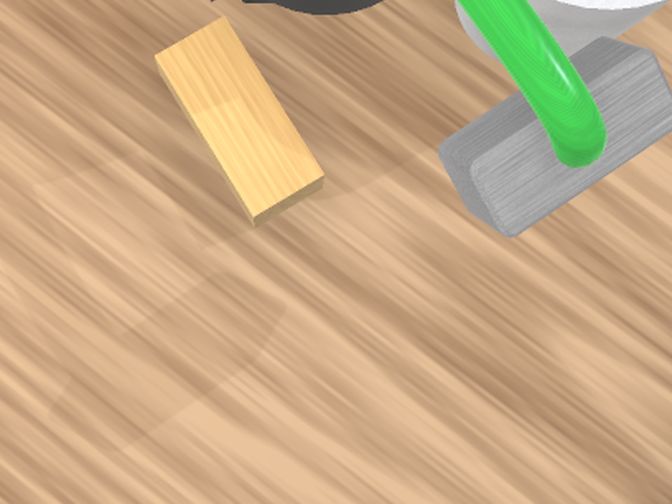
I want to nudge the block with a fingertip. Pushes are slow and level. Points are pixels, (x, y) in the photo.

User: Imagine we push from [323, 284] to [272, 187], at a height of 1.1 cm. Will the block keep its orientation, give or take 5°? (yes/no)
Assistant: yes
